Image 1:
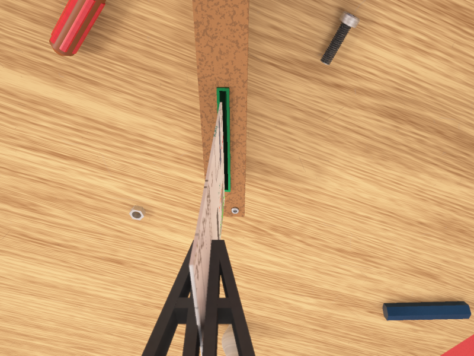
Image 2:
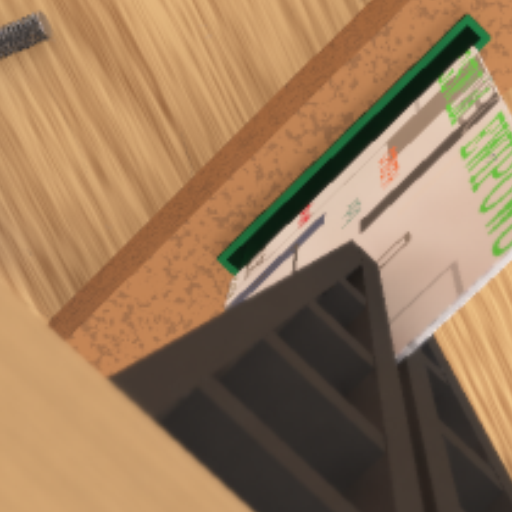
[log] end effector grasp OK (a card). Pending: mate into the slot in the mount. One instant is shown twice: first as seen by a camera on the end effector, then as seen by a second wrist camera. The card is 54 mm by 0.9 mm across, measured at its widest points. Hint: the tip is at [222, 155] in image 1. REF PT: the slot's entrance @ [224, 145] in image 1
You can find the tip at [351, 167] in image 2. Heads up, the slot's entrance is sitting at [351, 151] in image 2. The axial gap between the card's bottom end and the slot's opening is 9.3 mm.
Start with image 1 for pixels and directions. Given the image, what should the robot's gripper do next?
It's lined up and straight, so guide it straight in.
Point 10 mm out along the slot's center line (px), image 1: [222, 156]
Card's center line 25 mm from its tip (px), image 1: [218, 188]
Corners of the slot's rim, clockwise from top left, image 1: [219, 90], [226, 90], [228, 190], [222, 189]
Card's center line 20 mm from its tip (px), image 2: [351, 203]
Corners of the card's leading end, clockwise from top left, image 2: [237, 274], [466, 51], [470, 55], [241, 277]
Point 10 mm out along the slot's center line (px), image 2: [350, 167]
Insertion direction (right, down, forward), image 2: [0.01, -0.25, 0.97]
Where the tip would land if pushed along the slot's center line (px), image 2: [351, 152]
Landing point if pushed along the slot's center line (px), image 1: [224, 145]
